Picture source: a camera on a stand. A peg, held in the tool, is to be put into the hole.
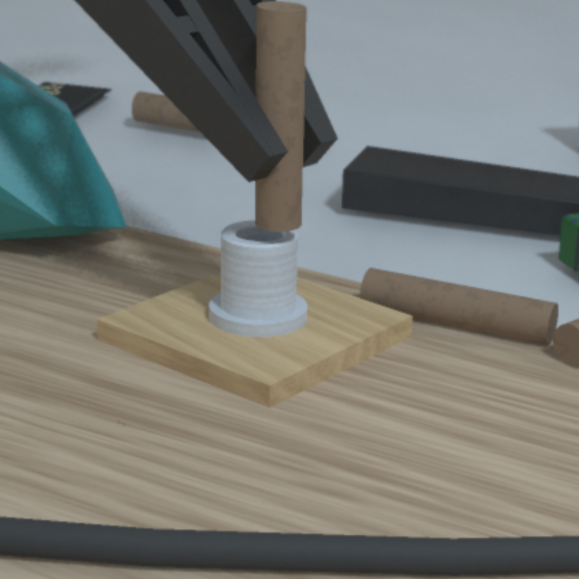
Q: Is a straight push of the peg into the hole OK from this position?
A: Not yet. Shift the peg 3.2 mm left and 3.7 mm to the far side. Then push it straight in.
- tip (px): (278, 223)
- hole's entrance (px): (259, 232)
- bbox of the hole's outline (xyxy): [235, 224, 283, 240]
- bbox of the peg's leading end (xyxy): [254, 216, 301, 231]
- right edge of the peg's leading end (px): (301, 224)
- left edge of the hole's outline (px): (235, 231)
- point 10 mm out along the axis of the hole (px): (259, 175)
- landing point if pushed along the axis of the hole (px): (278, 240)
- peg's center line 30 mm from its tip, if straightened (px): (281, 44)
